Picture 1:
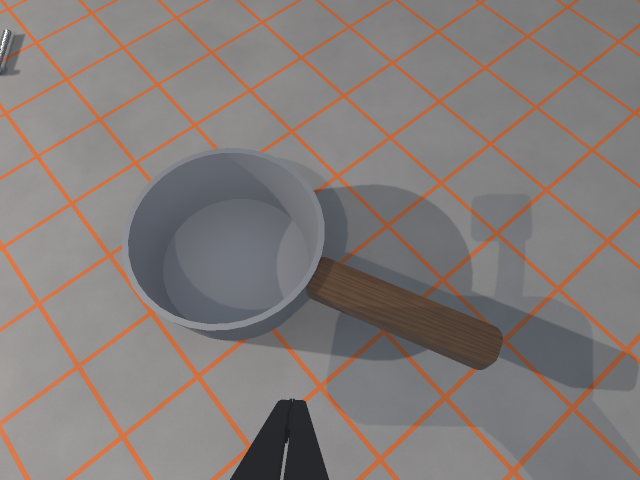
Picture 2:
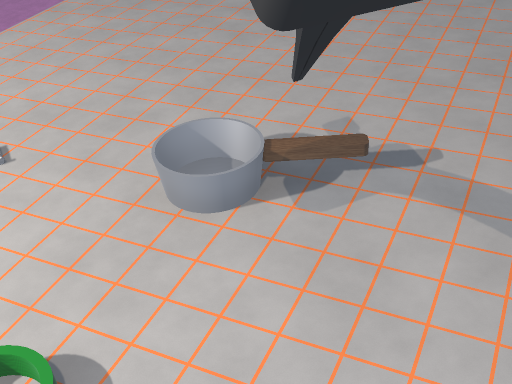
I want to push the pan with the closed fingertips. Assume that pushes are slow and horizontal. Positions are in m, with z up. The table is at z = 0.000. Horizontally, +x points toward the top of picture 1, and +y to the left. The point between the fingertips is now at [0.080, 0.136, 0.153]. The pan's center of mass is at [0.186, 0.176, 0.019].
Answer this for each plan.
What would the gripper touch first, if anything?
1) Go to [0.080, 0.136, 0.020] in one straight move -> Nothing
